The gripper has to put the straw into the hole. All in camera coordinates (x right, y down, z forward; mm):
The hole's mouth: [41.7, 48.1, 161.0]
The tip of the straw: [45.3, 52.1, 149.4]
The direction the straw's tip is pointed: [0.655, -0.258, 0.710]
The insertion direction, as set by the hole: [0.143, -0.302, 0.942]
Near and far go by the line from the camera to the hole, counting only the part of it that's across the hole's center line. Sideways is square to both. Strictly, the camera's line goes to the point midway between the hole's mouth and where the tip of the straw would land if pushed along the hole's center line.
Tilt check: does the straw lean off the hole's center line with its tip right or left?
right

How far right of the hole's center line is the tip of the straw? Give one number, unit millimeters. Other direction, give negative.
5.1

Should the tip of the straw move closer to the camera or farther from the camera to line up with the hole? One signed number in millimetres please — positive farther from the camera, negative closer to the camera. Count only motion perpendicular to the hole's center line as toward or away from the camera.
-1.6
